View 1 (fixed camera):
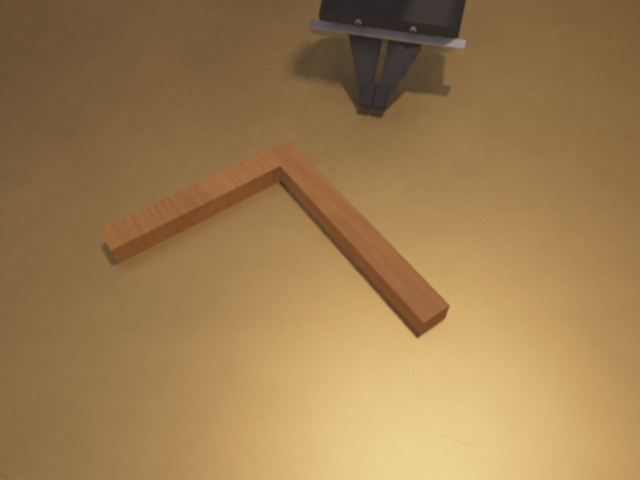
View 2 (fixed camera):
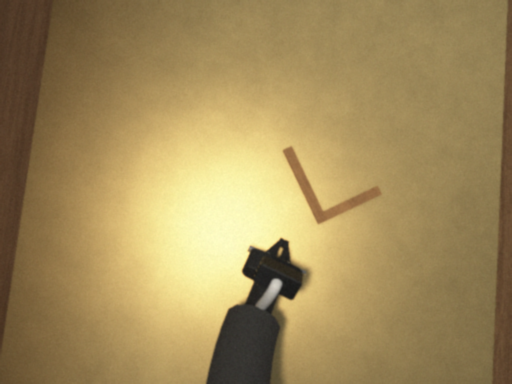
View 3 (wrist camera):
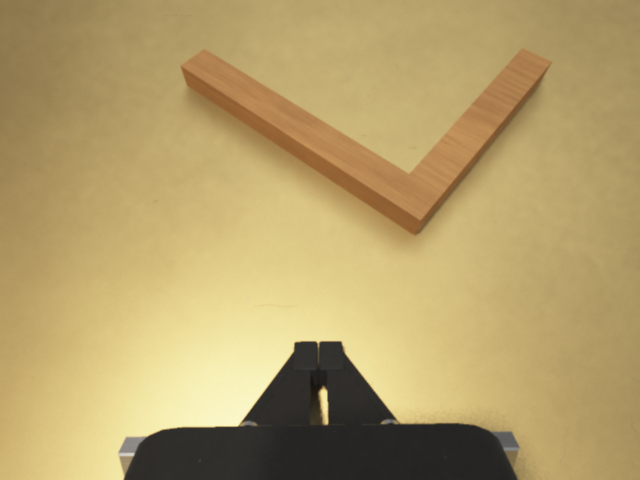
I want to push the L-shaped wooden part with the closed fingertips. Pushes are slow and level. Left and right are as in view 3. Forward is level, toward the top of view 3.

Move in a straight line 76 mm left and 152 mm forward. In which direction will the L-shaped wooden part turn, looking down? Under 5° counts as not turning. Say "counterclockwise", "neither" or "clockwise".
neither

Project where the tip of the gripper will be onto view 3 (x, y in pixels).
(171, 56)
